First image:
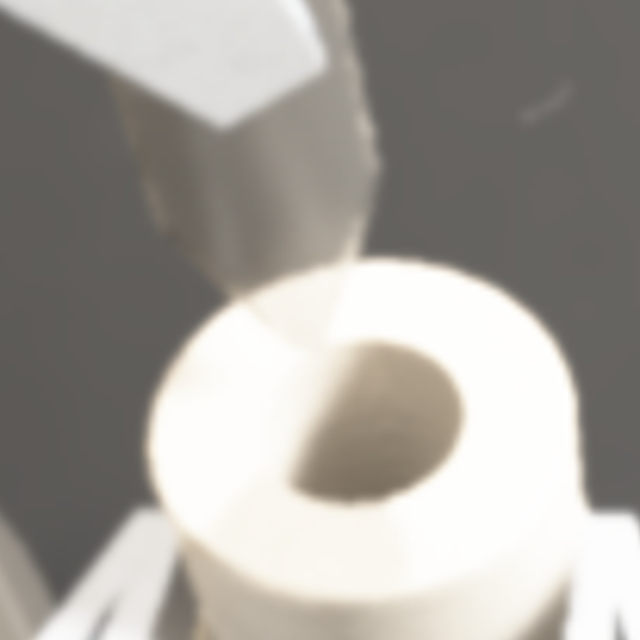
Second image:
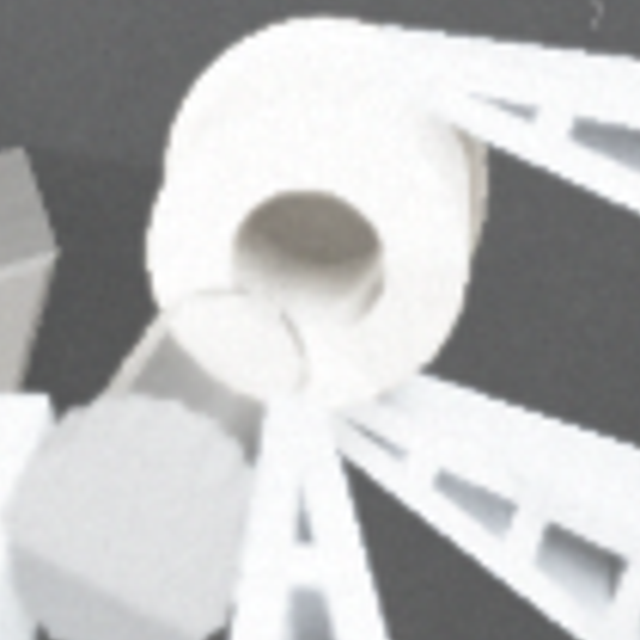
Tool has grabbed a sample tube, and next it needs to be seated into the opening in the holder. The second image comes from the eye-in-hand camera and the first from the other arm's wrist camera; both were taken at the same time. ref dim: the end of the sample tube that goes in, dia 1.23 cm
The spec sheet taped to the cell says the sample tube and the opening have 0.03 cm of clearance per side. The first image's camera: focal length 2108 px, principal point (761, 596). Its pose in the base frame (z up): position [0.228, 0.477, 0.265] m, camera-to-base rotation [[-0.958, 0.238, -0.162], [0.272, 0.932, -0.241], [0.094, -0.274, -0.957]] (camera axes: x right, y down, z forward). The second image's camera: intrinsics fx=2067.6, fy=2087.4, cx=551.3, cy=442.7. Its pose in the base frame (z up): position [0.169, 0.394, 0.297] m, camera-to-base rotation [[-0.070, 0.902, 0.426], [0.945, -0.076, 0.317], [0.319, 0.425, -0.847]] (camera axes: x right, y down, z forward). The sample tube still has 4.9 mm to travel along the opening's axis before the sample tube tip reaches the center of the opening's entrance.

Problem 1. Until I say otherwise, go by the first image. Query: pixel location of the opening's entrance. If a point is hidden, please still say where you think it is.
(361, 419)
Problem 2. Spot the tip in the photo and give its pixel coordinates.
(304, 332)
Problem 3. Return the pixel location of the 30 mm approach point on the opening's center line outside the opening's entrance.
(274, 36)
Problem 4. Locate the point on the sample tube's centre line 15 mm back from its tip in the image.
(250, 129)
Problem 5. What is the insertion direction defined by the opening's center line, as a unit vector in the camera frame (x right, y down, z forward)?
[-0.02, 0.54, 0.84]
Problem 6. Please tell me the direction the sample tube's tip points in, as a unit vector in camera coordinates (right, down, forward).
[0.02, 0.62, 0.78]
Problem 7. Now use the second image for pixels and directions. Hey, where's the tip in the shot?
(259, 309)
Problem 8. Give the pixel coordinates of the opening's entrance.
(307, 264)
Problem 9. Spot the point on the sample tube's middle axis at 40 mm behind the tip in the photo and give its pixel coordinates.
(121, 549)
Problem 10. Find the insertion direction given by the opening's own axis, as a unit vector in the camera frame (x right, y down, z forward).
[-0.02, -0.42, 0.91]
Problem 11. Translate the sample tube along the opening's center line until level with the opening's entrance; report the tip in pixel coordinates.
(266, 286)
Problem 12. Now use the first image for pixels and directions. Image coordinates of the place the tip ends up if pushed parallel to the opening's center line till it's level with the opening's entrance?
(317, 385)
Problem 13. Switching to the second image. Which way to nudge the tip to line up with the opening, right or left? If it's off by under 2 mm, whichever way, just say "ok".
Right
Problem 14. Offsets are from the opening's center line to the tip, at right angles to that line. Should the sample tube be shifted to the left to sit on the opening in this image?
No
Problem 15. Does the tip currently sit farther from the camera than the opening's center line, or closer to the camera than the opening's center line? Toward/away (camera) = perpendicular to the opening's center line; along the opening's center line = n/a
Farther
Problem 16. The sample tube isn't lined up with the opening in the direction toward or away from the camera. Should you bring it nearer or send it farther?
Nearer
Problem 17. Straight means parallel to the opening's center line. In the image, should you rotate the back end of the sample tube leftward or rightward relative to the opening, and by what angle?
Rightward, 6°
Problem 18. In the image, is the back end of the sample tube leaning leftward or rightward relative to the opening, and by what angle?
Leftward, 6°
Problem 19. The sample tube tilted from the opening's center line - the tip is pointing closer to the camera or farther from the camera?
Closer
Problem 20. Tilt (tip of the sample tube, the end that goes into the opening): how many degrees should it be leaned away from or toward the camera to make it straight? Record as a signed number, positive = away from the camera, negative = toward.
2°
